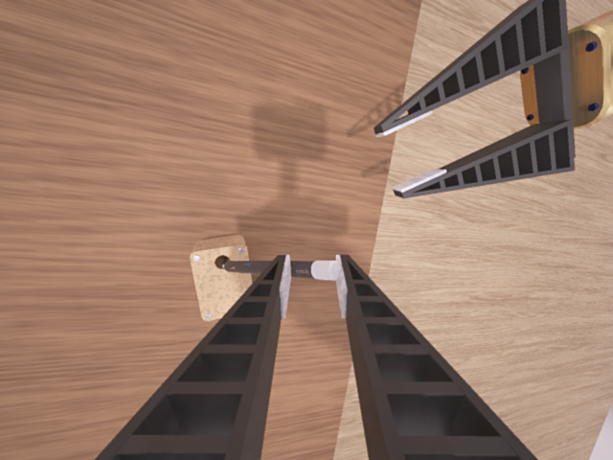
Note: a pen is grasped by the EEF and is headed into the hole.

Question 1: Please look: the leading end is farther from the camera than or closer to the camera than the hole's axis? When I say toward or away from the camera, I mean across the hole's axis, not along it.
farther
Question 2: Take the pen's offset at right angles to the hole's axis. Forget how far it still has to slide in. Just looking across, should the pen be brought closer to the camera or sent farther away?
closer
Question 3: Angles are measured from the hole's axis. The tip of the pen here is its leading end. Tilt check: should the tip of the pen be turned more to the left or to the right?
right
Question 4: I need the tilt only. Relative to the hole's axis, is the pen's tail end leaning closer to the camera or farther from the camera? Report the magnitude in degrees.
closer, 17°
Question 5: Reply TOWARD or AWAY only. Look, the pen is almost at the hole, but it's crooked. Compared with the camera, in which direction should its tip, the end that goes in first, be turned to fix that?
TOWARD
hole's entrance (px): x=222, y=262
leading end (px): x=222, y=266
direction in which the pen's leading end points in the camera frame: [-0.67, 0.08, 0.74]
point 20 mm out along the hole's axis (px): x=222, y=269
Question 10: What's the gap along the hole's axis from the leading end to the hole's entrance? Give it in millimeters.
Unclear at this size: about 0 to 18 mm. A closer look would settle it.
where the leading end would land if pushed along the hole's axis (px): x=222, y=265
